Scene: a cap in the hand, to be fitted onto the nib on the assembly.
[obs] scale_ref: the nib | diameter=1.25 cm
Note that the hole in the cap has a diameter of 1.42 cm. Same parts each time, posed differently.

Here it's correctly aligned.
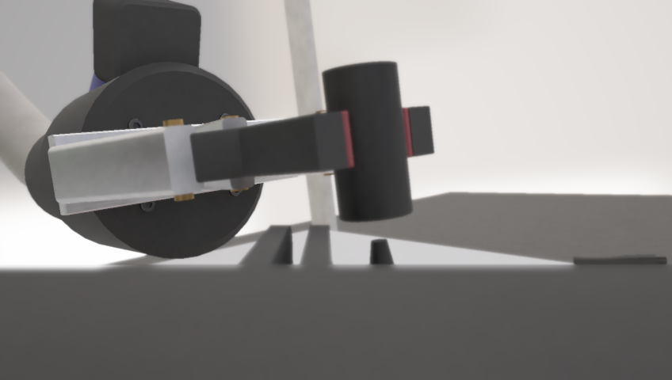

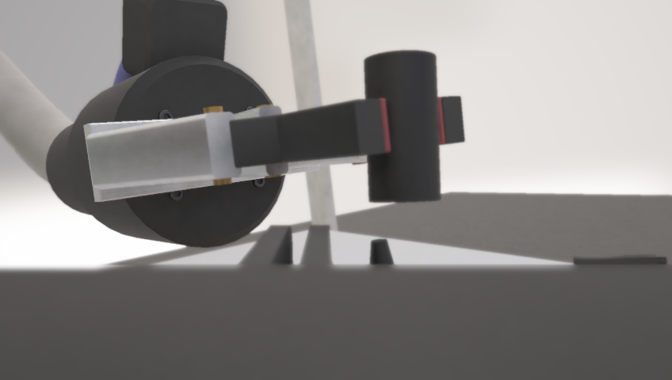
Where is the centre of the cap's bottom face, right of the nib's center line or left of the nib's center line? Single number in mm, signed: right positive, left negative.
6.9

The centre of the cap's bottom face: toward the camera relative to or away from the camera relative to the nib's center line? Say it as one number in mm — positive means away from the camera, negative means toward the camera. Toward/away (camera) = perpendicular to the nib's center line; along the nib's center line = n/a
4.2

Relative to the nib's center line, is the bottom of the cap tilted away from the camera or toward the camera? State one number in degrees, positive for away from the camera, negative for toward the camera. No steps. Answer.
-5.1

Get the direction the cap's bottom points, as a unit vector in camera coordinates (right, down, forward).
[0.04, 1.00, 0.01]

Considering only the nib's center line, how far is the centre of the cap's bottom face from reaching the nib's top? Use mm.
7.8 mm
